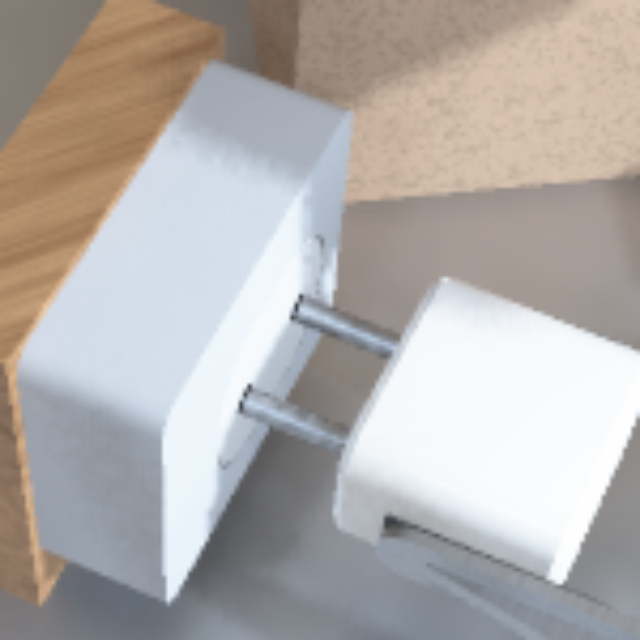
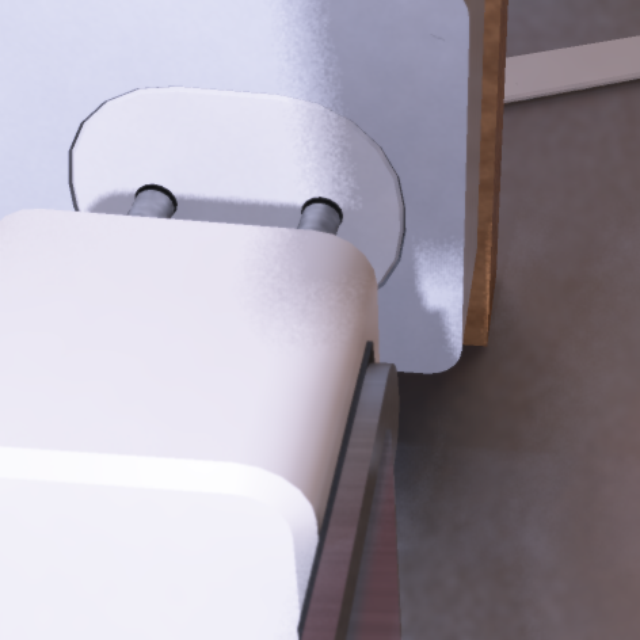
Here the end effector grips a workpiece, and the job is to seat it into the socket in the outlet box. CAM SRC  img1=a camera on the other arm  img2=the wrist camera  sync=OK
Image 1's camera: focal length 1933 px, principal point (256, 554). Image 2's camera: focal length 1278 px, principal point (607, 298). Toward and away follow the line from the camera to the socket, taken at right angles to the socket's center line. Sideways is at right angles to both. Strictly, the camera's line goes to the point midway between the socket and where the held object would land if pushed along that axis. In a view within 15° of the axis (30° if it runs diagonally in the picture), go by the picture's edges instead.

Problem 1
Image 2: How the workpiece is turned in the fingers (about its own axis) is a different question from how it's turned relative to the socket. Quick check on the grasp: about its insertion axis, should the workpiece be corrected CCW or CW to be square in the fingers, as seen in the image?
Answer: CCW
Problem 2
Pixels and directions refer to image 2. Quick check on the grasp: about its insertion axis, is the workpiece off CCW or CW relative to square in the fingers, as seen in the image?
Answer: CW
